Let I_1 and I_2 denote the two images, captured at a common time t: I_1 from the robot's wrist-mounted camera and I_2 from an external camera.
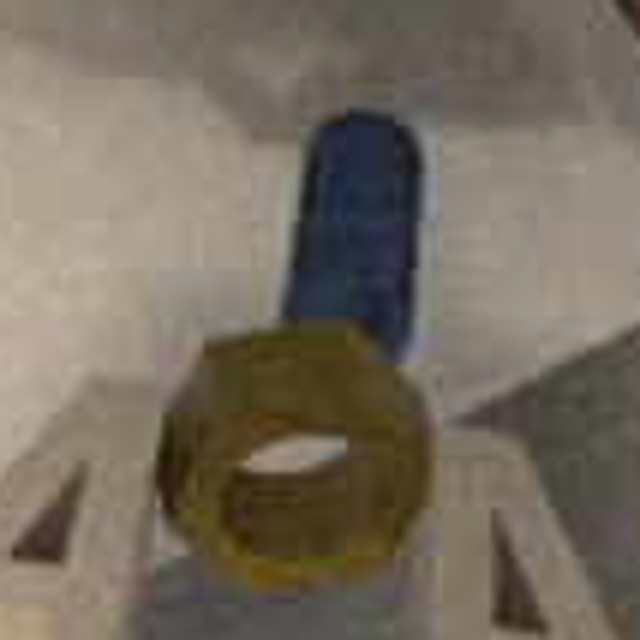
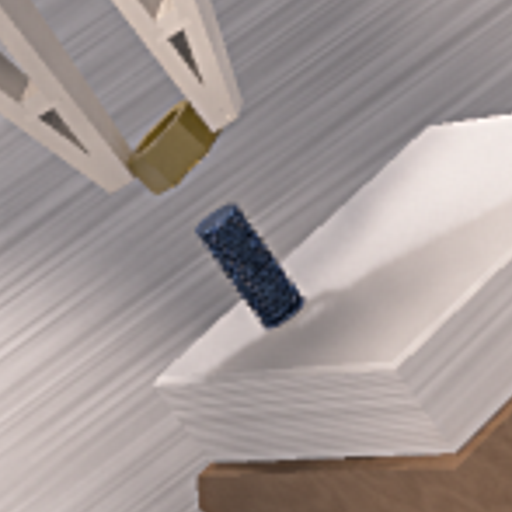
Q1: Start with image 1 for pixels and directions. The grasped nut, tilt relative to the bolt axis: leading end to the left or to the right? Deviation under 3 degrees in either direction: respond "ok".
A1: Left

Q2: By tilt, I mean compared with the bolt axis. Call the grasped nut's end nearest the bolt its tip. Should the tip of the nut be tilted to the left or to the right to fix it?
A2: The tip should be tilted to the right.
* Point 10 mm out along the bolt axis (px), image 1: (332, 447)
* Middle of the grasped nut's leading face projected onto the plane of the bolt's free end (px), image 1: (302, 302)
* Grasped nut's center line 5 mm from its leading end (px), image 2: (166, 138)
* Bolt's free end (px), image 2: (215, 217)
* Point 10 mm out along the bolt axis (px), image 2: (177, 165)
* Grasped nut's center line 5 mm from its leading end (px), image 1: (299, 476)
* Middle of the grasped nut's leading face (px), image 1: (287, 412)
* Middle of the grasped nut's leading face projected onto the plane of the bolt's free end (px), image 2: (228, 213)

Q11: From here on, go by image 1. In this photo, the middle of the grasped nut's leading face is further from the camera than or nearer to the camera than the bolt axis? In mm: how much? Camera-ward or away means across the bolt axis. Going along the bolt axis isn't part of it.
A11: Nearer, 2 mm

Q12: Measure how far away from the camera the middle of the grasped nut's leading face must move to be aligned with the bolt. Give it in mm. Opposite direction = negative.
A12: +2
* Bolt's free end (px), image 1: (344, 335)
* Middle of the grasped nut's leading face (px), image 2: (191, 161)
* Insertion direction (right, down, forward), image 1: [0.07, -0.53, 0.84]
